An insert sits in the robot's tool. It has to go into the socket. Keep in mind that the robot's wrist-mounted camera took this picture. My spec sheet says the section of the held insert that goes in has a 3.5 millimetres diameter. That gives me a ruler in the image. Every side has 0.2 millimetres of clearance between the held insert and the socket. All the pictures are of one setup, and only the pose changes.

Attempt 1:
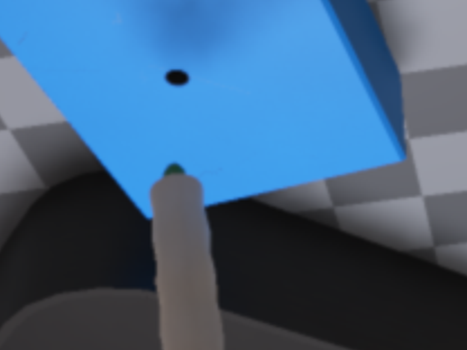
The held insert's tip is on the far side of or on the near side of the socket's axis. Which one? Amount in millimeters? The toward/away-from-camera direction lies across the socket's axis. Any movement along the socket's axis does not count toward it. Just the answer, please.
far side, 0.5 mm
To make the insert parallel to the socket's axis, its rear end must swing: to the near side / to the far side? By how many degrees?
far side, 7°
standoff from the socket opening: 18.7 mm

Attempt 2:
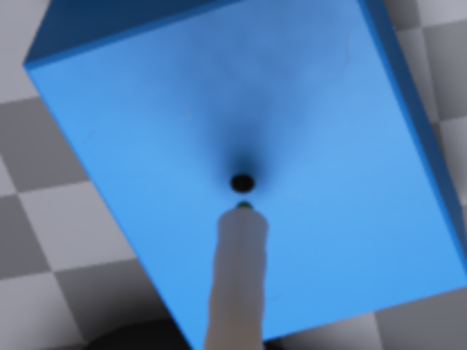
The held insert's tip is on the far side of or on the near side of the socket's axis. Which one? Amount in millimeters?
far side, 1.8 mm
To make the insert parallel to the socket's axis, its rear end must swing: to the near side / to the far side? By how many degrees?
0°
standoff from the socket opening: 3.6 mm

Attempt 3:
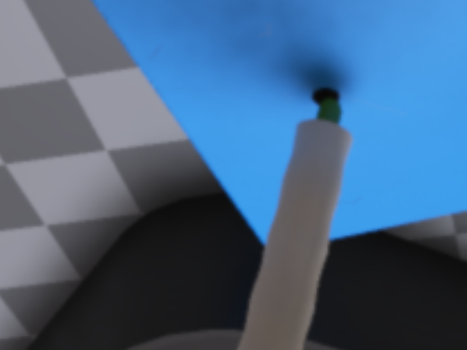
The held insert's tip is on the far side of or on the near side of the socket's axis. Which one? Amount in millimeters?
near side, 1.3 mm
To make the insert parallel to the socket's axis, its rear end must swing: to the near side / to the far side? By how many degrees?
near side, 13°
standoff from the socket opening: 2.4 mm

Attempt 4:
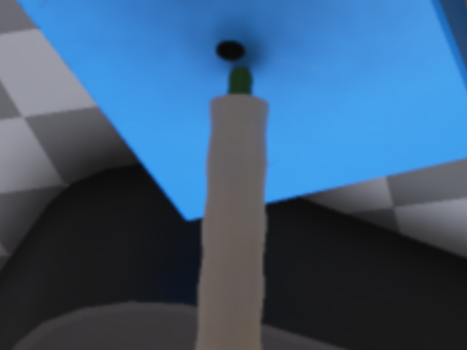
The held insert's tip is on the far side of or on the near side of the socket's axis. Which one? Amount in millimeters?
far side, 1.5 mm
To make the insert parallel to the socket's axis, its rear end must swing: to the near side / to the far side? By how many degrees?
near side, 21°
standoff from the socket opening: 2.1 mm

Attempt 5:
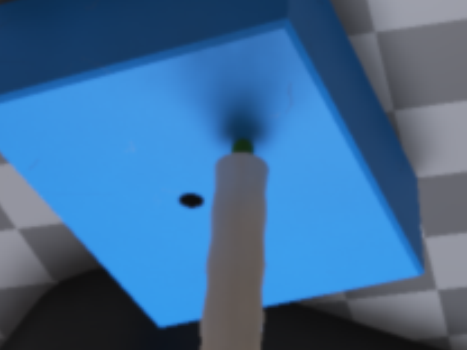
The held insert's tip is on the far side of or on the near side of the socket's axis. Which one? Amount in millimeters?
near side, 15.8 mm
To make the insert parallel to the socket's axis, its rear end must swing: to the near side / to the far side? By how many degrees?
0°
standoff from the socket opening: 0.2 mm

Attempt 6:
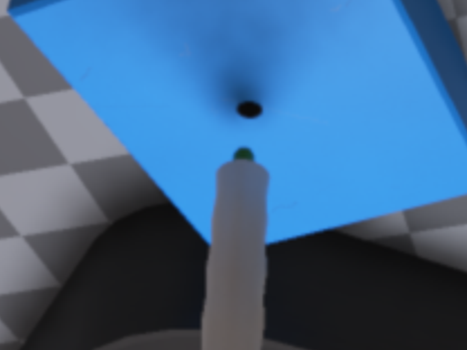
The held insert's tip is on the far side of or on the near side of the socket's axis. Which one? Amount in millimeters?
far side, 2.9 mm
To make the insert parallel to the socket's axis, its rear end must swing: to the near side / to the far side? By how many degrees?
far side, 2°
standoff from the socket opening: 6.2 mm

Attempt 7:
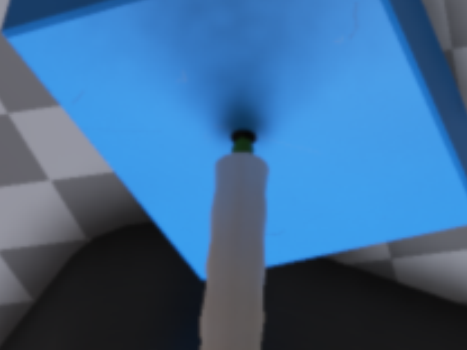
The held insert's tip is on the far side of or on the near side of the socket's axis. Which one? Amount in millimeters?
0.0 mm
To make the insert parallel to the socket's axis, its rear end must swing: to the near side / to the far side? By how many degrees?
0°
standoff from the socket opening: 1.1 mm

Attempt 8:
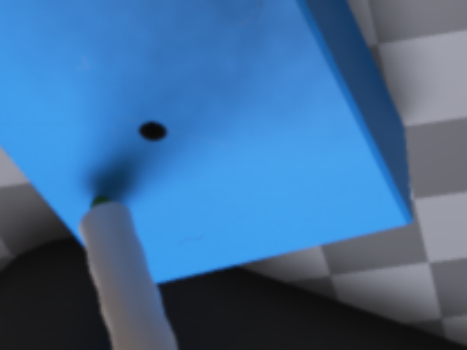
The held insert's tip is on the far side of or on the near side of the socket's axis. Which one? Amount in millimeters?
far side, 17.0 mm
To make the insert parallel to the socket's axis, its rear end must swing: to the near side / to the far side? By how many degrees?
far side, 11°
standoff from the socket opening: 0.6 mm
